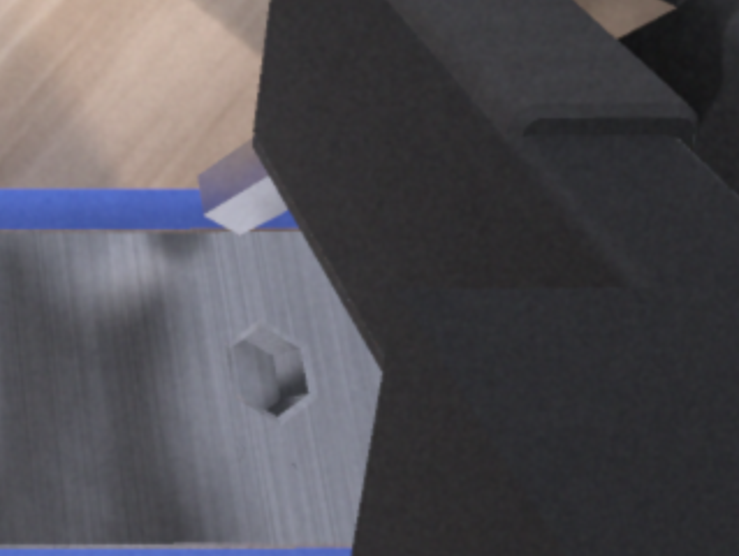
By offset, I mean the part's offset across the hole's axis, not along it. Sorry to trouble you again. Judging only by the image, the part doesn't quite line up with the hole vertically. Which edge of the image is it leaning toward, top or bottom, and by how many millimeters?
Top, 16 mm
